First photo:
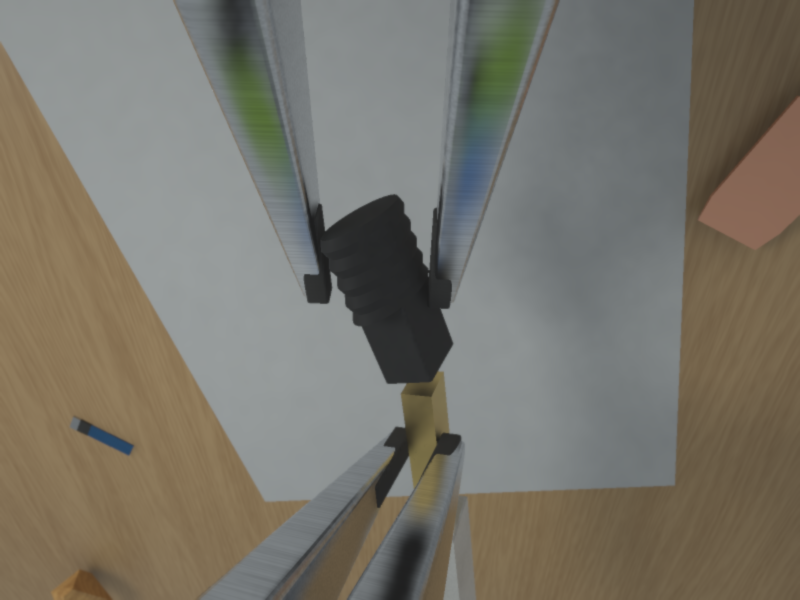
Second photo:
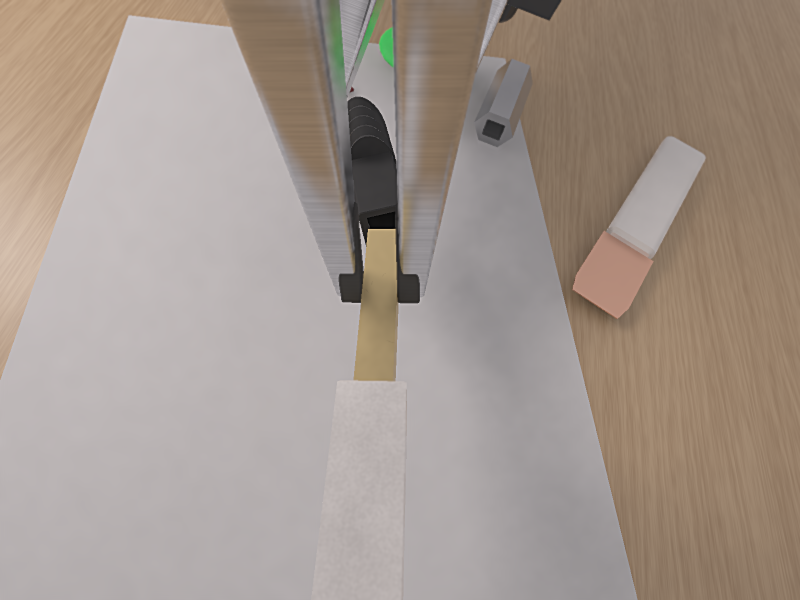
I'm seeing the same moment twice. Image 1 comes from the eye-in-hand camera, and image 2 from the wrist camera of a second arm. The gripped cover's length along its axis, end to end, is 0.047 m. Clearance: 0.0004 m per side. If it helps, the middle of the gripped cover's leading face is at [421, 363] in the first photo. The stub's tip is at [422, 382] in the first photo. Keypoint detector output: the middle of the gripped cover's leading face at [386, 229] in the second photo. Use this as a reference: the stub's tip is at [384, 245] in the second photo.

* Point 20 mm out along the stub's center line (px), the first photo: [415, 322]
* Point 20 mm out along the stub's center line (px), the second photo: [387, 201]
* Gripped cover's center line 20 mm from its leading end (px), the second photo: [375, 185]
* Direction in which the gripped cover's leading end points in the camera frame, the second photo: [0.20, 0.82, -0.54]
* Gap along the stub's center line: 6.6 mm
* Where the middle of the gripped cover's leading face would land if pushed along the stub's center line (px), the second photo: [385, 244]
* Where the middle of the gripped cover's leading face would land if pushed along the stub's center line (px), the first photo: [423, 382]
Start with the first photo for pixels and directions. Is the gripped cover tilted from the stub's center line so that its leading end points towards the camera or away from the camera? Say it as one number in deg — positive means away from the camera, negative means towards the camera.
-1
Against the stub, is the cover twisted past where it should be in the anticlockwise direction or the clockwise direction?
clockwise
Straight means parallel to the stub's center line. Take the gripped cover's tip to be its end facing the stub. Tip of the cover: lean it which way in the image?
Left
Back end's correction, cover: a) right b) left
a
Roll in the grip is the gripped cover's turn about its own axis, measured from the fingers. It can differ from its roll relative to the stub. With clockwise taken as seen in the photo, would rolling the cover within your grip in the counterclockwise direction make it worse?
No
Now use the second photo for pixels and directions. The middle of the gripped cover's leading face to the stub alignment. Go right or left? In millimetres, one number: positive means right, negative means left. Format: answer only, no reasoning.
-0.2
